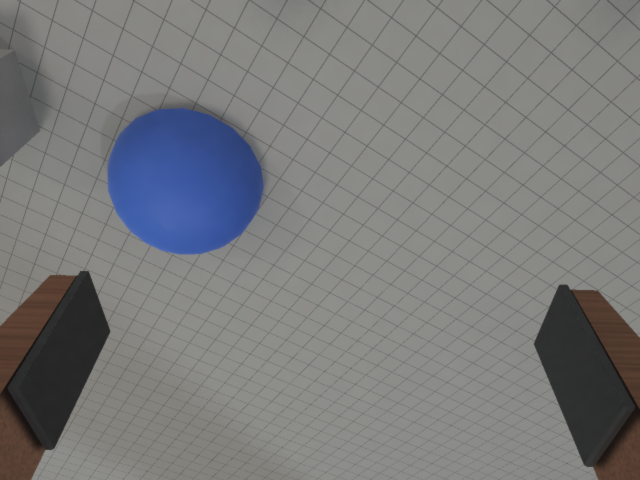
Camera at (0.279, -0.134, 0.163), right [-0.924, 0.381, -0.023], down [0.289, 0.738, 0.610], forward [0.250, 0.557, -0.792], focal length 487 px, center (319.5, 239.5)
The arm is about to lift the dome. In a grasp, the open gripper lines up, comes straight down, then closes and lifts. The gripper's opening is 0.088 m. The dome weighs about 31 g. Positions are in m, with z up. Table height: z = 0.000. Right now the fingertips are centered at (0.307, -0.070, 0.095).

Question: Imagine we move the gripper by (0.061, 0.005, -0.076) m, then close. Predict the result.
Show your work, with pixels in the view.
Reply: Open fingertips: (53, 204) and (297, 210)
Their height above the table: 0.018 m
Way in: clear.
The fingers overlap it by 0.011 m from their tips.
They meet a corner or a slope.
That's too steep for friction to hold.
Answer: It slips out of the fingers as they lift.

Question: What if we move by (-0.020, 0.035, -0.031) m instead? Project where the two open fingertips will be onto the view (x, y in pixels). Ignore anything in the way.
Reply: (280, 289) and (596, 298)

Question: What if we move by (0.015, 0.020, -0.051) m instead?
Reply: (165, 241) and (447, 249)

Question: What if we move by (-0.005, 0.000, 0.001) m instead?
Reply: (121, 298) and (575, 311)

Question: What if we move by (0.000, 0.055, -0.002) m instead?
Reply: (234, 432) and (567, 443)
